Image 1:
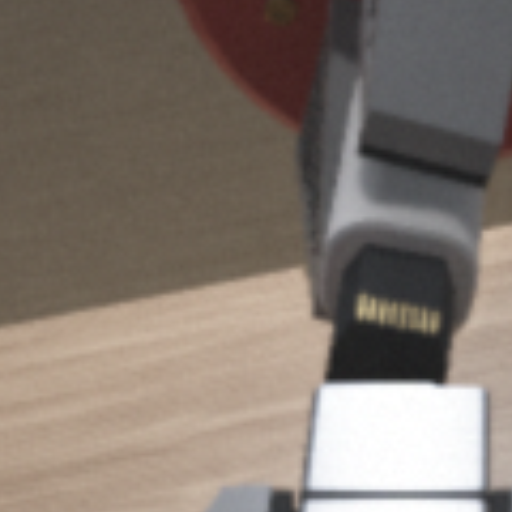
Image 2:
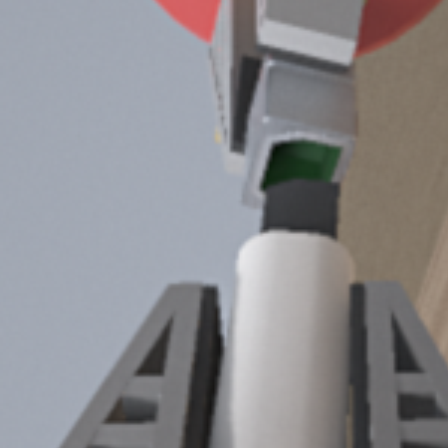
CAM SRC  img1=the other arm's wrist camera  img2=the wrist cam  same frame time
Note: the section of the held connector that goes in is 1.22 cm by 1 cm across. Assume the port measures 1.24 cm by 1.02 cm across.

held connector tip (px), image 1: [388, 367]
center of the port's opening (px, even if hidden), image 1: [403, 444]
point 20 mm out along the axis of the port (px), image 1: [410, 324]
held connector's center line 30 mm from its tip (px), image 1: [408, 203]
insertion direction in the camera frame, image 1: [-0.01, 0.68, -0.73]
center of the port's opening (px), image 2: [298, 173]
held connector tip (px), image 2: [301, 214]
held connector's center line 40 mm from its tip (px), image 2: [280, 433]
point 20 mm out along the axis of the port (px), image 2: [295, 259]
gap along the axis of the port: 12.5 mm
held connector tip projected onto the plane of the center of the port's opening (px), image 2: [302, 162]
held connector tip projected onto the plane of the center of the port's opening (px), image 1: [382, 445]

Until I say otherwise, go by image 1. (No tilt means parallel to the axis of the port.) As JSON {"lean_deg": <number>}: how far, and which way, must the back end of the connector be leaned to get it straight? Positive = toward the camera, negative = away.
{"lean_deg": -2}

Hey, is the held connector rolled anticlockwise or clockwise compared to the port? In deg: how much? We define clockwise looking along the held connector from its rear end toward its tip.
anticlockwise, 12°
